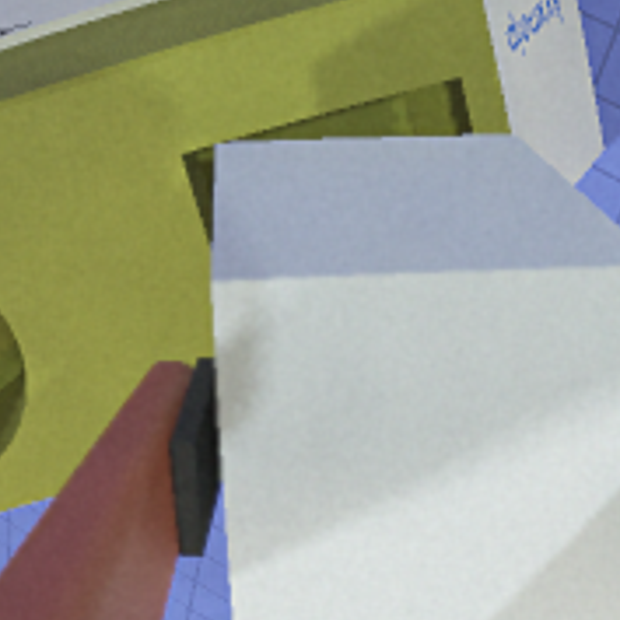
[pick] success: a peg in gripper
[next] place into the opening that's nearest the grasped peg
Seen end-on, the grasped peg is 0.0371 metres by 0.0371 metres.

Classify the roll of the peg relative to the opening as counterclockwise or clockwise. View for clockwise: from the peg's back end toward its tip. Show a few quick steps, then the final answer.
Across its tip, its midline runs from (222, 288) to (512, 276)
Matched to the opening, that would run from (227, 321) to (508, 243)
So it's rolled about 14° clockwise
Final answer: Clockwise
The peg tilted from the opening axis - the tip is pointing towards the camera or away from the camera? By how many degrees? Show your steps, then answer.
If it were straight, the peg would be seen about 24° from end-on
It's seen about 19° from end-on
Its back end leans 24 - 19 = 5° towards the camera, so its tip points away from the camera
Final answer: 5° away
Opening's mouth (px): (355, 243)
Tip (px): (368, 281)
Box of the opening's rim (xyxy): [180, 76, 515, 399]
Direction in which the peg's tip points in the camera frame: [-0.14, -0.39, 0.91]
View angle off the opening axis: 22°
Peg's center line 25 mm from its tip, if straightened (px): (399, 370)
